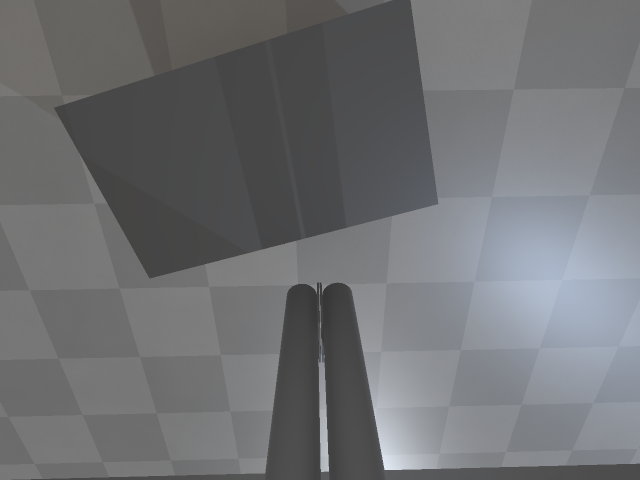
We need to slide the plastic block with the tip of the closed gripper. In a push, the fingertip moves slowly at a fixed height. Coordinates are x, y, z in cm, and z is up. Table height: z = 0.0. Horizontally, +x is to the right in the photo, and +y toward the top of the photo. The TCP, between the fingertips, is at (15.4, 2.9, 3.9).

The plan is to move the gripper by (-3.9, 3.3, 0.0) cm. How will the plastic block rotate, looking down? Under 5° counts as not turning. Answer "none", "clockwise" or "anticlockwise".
clockwise

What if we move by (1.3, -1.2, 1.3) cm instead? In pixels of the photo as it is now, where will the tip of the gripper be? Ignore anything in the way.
(365, 360)

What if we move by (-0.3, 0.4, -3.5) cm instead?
(309, 240)
